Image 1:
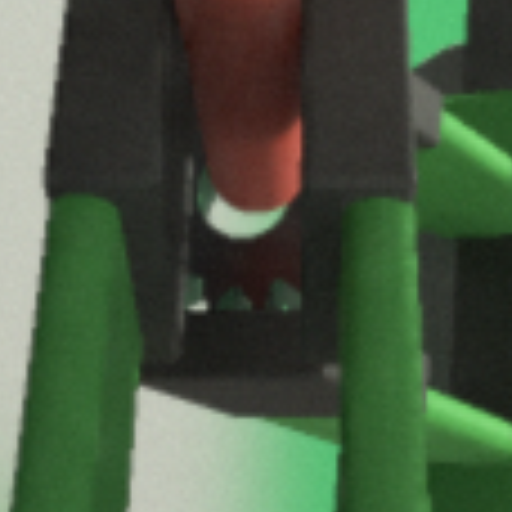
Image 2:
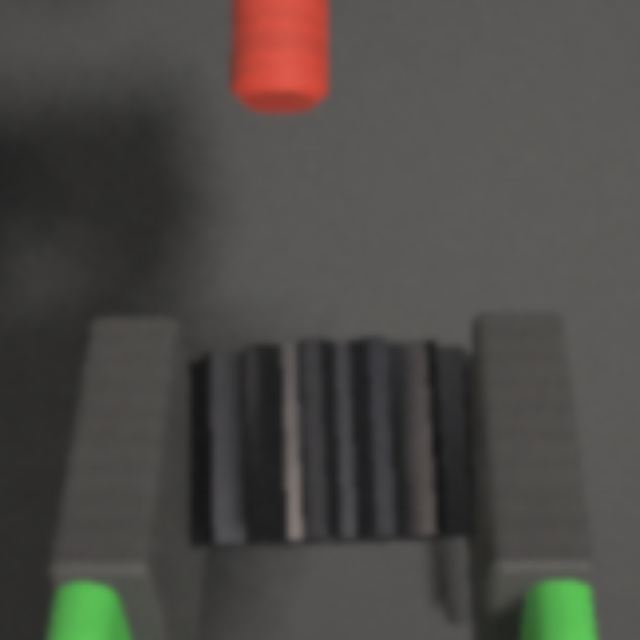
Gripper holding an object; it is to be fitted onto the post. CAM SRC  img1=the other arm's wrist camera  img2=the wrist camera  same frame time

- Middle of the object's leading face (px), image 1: (242, 190)
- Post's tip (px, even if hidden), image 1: (256, 170)
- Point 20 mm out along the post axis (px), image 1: (263, 231)
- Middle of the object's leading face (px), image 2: (329, 361)
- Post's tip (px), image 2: (279, 101)
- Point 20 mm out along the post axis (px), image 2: (278, 354)
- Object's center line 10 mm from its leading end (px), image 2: (334, 492)
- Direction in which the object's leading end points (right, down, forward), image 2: [-0.04, -0.97, 0.23]
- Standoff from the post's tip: 20.2 mm
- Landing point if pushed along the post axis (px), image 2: (328, 110)
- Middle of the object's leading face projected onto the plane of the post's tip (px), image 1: (233, 124)
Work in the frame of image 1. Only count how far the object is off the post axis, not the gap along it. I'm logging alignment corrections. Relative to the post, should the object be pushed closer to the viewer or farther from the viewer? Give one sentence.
It should be pushed closer to the viewer.
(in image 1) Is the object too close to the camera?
No.
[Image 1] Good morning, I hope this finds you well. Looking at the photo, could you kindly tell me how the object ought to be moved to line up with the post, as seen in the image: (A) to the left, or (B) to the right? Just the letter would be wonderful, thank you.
B
